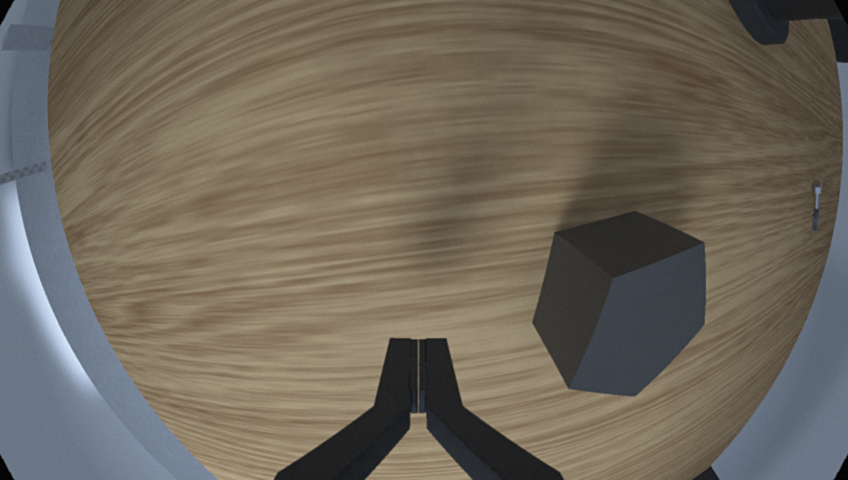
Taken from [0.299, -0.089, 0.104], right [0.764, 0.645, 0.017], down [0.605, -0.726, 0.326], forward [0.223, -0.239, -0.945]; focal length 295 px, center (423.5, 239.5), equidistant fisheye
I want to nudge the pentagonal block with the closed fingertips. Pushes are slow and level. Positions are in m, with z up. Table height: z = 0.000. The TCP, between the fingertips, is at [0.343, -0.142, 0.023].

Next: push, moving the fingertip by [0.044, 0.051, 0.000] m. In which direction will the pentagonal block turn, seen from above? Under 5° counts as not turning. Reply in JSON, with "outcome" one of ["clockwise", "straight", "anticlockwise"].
{"outcome": "straight"}

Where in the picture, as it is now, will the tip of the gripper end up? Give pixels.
[593, 315]

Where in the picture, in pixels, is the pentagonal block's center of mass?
[623, 304]

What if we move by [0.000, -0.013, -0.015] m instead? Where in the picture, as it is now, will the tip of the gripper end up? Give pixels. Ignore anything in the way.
[397, 345]

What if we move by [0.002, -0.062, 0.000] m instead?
[336, 424]
